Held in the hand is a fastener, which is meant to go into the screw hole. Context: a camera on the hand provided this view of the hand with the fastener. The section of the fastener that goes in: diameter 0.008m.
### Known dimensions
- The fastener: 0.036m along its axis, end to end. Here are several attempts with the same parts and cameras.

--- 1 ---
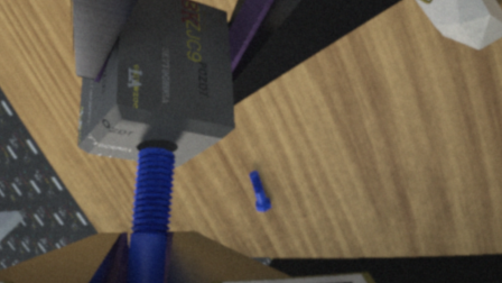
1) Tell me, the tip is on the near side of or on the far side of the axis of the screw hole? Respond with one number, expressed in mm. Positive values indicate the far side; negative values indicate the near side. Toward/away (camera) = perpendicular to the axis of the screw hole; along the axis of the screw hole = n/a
-2.3
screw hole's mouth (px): [157, 147]
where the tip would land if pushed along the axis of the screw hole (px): [156, 143]
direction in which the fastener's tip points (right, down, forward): [0.06, -0.94, 0.34]

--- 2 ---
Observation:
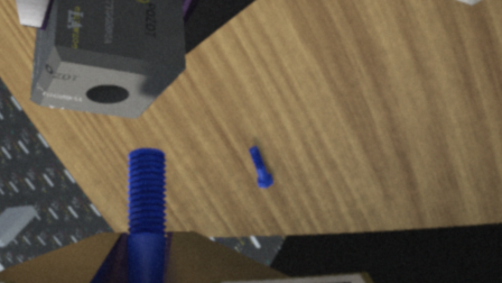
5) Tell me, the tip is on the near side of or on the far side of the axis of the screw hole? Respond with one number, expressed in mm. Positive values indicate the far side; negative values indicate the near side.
5.7
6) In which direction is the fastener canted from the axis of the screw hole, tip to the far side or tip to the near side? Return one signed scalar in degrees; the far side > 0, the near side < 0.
1
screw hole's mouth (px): [107, 94]
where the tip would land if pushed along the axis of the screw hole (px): [145, 105]
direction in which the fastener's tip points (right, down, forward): [-0.02, -0.94, 0.33]

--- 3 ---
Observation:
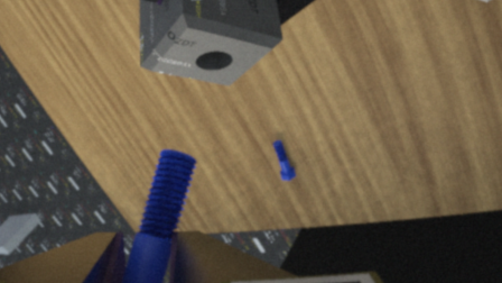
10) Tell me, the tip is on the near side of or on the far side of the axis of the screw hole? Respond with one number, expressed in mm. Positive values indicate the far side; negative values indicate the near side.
-8.1
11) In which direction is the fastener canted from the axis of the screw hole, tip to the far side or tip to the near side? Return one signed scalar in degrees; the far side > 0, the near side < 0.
-4
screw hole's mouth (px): [214, 61]
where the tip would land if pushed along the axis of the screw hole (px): [172, 46]
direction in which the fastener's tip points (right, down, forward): [0.27, -0.93, 0.25]

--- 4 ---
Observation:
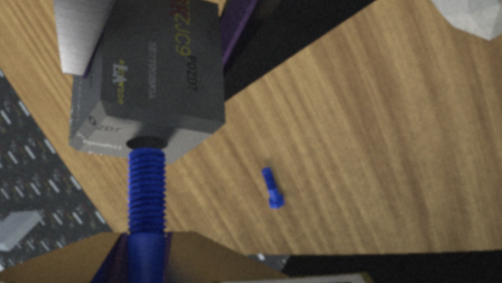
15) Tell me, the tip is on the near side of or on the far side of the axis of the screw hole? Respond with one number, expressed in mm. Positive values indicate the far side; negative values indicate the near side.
0.0
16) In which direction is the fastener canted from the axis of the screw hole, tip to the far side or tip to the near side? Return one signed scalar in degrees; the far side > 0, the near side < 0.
0
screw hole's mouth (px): [147, 144]
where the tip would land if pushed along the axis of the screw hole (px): [147, 144]
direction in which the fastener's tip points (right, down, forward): [-0.02, -0.94, 0.33]

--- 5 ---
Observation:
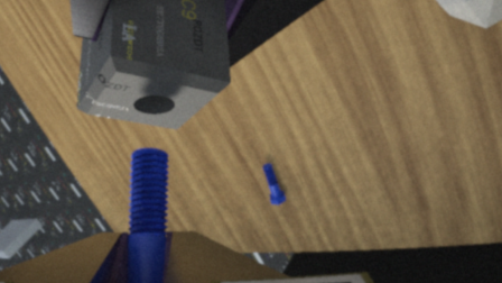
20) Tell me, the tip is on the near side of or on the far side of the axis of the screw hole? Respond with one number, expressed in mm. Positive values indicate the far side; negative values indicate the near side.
1.0
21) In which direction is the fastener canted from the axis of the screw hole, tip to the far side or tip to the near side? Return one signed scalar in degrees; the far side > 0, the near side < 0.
0
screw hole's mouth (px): [154, 105]
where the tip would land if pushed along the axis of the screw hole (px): [150, 107]
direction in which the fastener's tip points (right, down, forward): [0.00, -0.94, 0.35]

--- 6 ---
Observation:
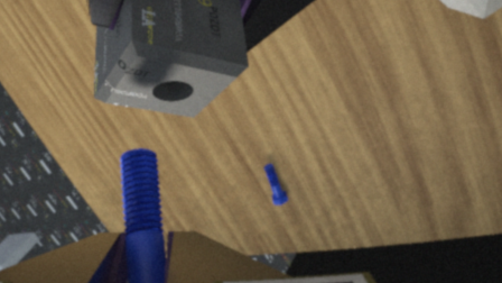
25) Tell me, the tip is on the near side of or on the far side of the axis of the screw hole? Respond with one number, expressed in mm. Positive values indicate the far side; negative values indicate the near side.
3.3
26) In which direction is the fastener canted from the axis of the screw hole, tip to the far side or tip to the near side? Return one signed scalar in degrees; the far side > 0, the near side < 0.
2
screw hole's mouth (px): [172, 91]
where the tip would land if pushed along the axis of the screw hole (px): [137, 100]
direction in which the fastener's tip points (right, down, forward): [-0.10, -0.91, 0.40]

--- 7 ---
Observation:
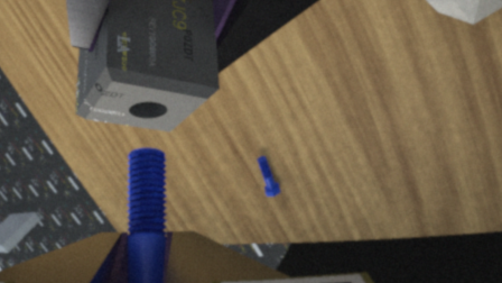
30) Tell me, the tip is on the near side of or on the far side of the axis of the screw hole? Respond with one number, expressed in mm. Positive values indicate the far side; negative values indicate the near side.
-6.6
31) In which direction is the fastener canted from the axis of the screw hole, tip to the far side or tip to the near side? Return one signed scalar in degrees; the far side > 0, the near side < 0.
0
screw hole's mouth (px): [148, 110]
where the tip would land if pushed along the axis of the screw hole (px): [146, 97]
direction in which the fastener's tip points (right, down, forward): [-0.02, -0.94, 0.33]

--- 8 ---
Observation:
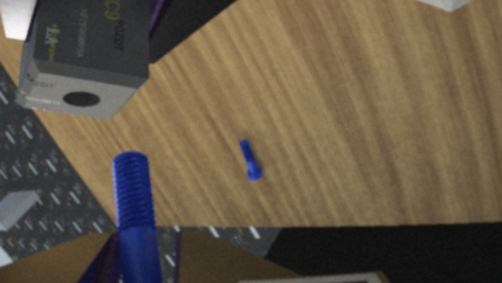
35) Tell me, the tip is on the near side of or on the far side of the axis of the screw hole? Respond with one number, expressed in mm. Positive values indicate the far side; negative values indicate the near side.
-4.9
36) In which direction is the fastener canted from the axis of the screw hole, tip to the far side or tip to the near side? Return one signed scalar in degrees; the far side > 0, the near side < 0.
15
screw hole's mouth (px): [81, 99]
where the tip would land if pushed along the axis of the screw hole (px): [131, 92]
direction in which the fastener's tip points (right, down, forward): [-0.14, -0.84, 0.52]
